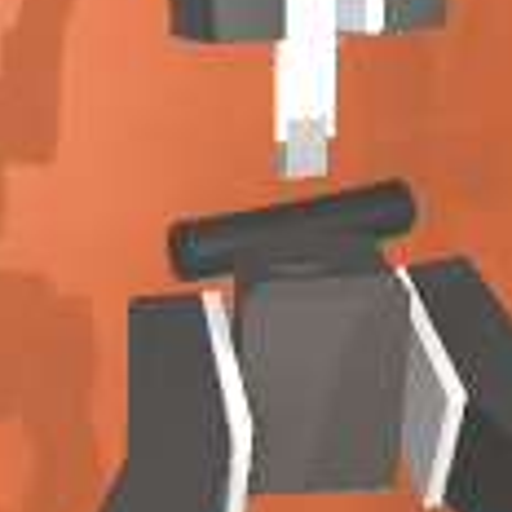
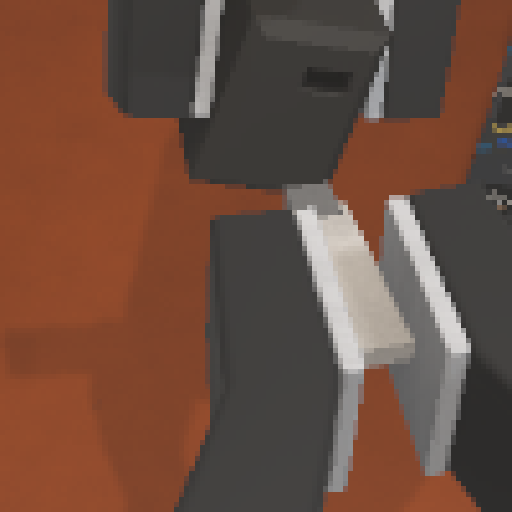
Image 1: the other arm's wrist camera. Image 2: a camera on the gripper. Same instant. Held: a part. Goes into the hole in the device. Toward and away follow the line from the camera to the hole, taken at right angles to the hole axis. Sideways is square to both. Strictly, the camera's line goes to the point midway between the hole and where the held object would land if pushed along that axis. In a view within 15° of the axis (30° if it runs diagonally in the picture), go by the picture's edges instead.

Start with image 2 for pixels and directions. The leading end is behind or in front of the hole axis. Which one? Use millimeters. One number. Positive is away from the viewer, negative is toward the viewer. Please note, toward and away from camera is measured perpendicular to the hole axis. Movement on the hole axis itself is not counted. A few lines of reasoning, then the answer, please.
Image 2: leading end at x=305, y=193, hole at x=327, y=82
Image 1: leading end at x=301, y=174, hole at x=300, y=268
Let g be the gap along the axis, d the offset away from image 2's camera, and s the offset to the right in image 2
s ≈ -7.5 mm
In image 2 it looks 13.3 mm out along the axis: 0.57 g + 0.82 d + 0.03 s = 13.3
In image 1 it looks 13.1 mm out along the axis: 0.97 g + 0.2 d - 0.17 s = 13.1
Solving: g = 10.3 mm, d = 9.4 mm
Final answer: 9.4
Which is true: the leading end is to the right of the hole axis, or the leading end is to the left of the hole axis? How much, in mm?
Left, 7.5 mm
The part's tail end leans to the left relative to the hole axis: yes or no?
No
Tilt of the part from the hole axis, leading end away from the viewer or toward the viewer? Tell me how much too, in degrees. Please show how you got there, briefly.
Leading end at x=305, y=193
30 mm back along its center line: x=361, y=319
If it were straight, that would be at x=351, y=339
The difference has a component of 14.5 px toward the viewer
At about 5.8 px/mm, that's 14.5 / 5.8 = 2.5 mm
Its tail end leans asin(2.5 / 30) = 5° that way, so its leading end points away from the viewer
Final answer: Away, 5°
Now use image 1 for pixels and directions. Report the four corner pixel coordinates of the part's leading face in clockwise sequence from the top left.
x=277, y=174, x=317, y=169, x=326, y=174, x=285, y=179
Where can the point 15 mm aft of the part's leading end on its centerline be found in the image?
x=304, y=68
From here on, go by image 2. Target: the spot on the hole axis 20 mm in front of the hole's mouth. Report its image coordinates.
x=359, y=164
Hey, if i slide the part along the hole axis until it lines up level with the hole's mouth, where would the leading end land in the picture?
x=292, y=151
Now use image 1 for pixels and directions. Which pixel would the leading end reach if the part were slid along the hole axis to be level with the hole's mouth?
x=299, y=246
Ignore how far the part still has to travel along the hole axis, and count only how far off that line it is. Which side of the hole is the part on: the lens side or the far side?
the far side
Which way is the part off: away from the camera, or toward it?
away
